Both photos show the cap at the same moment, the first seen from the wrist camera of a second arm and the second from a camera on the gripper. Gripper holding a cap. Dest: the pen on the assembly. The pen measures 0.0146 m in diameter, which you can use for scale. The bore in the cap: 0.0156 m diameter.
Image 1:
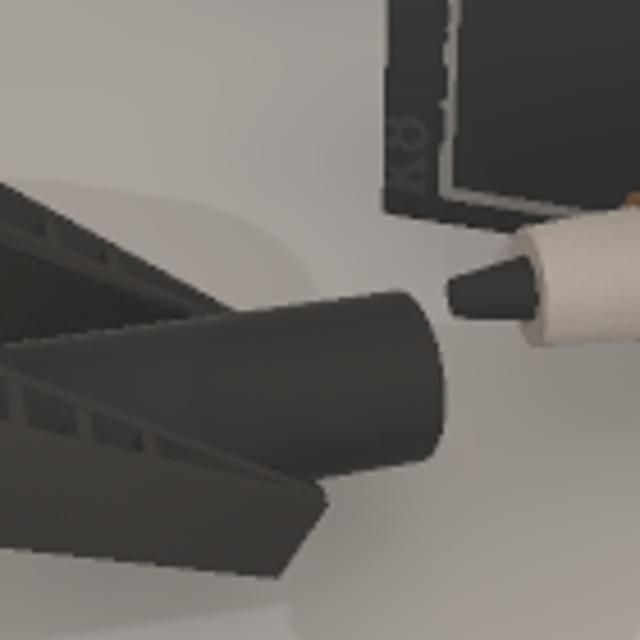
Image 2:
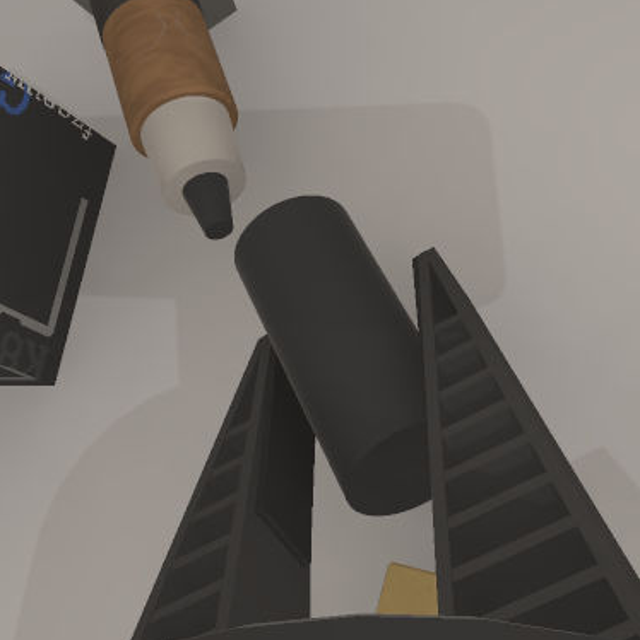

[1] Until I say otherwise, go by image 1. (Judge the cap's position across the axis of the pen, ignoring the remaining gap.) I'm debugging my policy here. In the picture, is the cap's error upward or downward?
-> Downward
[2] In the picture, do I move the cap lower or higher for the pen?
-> Move it higher in the picture.
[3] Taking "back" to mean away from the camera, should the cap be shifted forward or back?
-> back
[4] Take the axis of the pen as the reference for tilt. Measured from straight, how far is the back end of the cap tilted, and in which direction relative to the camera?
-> 9°, toward the camera
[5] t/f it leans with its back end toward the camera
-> true
